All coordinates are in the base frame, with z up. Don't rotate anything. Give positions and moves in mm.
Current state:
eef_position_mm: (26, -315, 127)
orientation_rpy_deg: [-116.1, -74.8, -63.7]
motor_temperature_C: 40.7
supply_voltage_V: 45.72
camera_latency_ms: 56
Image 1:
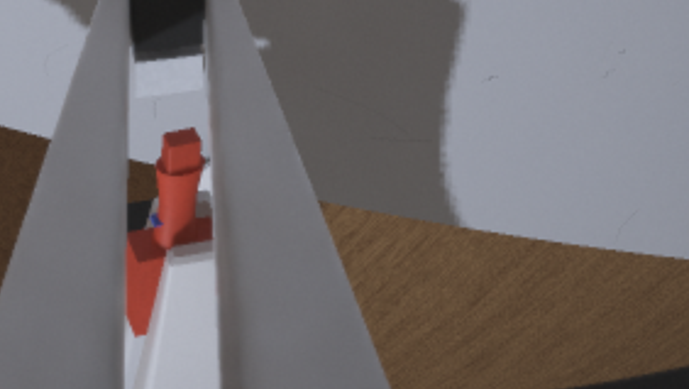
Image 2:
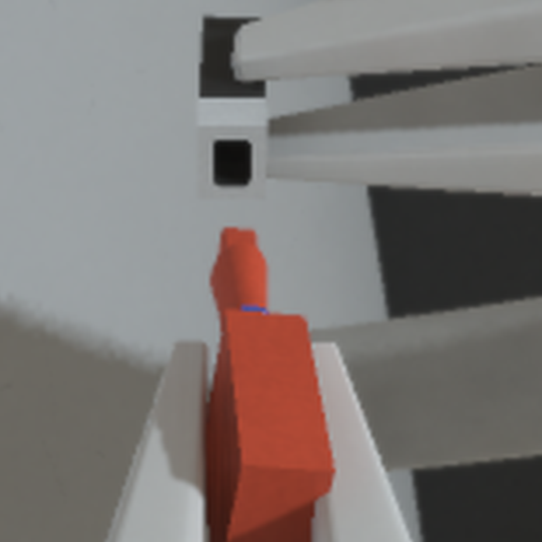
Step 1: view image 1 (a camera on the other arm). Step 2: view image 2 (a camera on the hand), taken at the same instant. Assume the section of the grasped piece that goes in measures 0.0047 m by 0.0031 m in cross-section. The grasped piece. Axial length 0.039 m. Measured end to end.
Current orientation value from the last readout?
[-116.1, -74.8, -63.7]
